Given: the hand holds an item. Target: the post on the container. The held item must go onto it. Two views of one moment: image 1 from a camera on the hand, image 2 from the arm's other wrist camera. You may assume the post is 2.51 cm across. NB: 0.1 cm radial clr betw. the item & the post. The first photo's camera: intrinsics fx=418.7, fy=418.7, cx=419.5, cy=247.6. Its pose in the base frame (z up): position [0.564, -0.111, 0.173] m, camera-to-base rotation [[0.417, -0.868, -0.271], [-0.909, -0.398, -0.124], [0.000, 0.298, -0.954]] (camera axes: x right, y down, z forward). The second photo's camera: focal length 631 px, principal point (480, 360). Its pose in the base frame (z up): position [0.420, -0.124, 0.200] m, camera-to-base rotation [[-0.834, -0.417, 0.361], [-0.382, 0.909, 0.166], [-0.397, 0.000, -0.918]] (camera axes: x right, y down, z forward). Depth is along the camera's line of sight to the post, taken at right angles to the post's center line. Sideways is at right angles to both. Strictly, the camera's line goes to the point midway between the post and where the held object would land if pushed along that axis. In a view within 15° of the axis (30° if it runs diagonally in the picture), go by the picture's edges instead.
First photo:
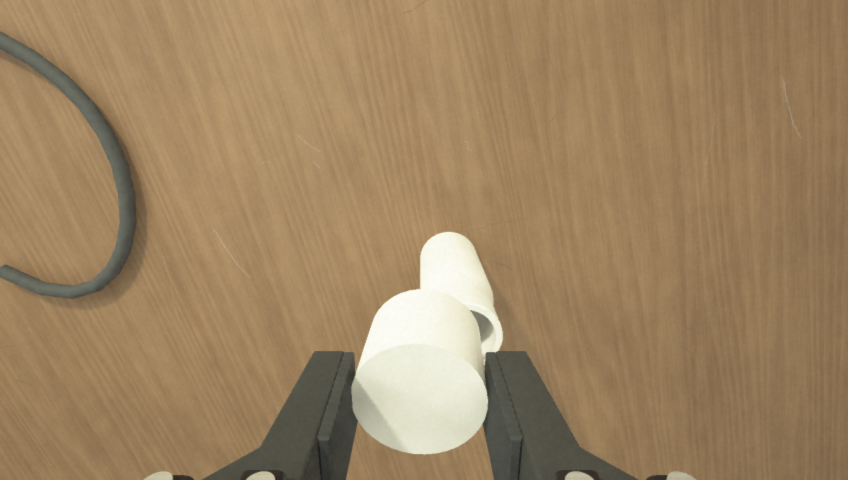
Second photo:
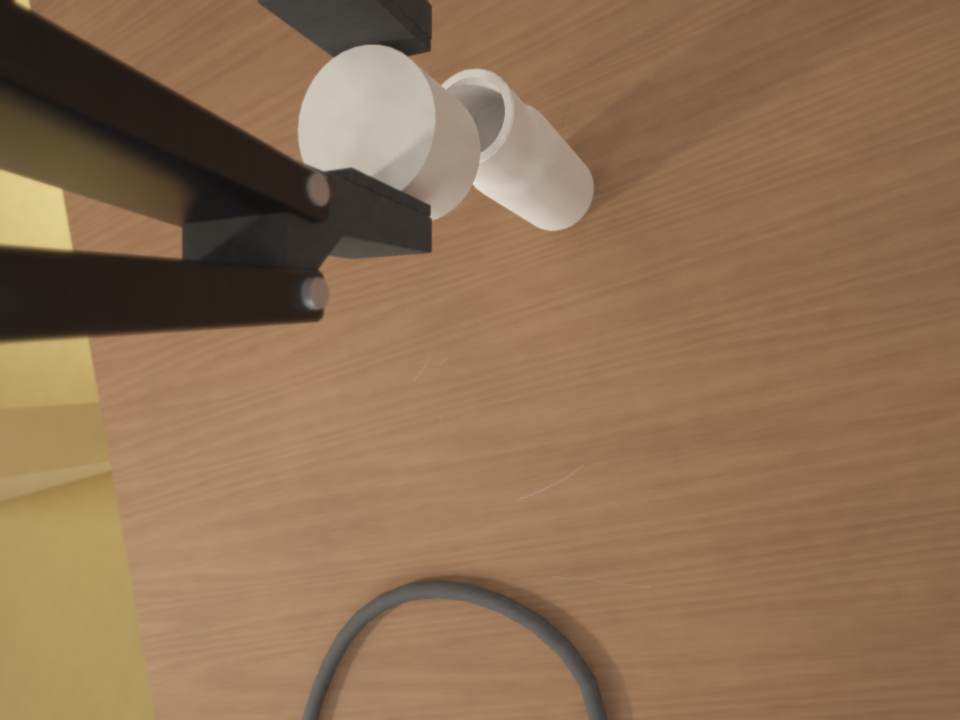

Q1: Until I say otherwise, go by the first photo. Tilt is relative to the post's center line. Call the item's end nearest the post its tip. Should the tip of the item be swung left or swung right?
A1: It should be swung left.
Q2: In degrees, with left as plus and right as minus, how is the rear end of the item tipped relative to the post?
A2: +4°
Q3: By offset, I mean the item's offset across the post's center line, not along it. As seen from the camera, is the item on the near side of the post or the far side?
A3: near
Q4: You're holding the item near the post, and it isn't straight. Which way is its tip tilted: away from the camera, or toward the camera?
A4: toward
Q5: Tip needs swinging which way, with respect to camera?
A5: Away from the camera.
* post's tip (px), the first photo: (464, 338)
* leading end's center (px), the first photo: (425, 337)
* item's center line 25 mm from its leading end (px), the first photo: (419, 397)
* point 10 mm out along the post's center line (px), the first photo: (467, 355)
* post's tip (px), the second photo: (467, 117)
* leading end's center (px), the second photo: (419, 156)
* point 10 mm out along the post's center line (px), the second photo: (450, 102)
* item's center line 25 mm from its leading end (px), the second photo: (367, 128)
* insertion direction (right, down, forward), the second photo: [0.40, 0.00, 0.92]
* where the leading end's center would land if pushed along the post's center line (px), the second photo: (442, 170)
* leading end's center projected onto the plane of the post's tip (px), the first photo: (424, 318)
